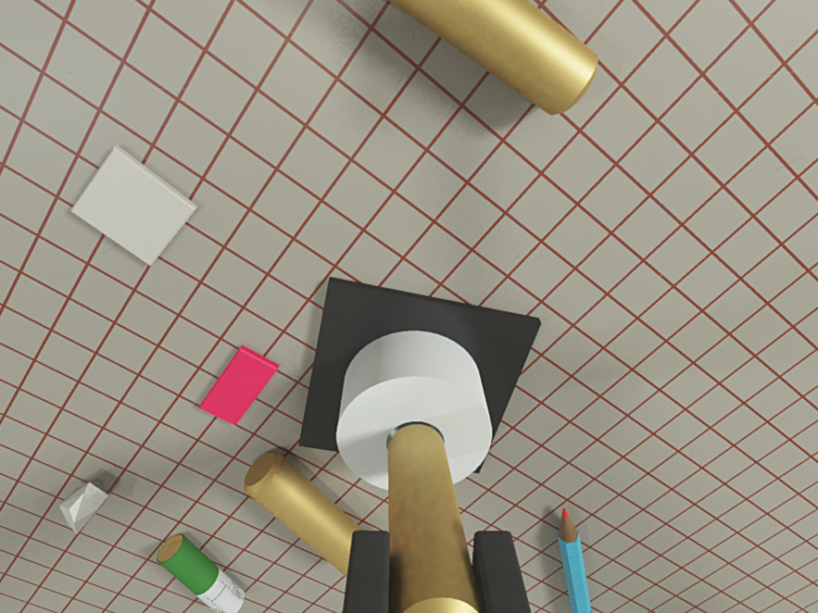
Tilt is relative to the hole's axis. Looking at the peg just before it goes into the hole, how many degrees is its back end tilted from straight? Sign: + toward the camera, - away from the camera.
+16°
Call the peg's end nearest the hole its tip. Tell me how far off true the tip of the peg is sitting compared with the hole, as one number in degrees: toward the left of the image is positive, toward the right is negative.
2°
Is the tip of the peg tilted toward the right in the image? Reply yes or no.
no
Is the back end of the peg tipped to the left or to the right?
right
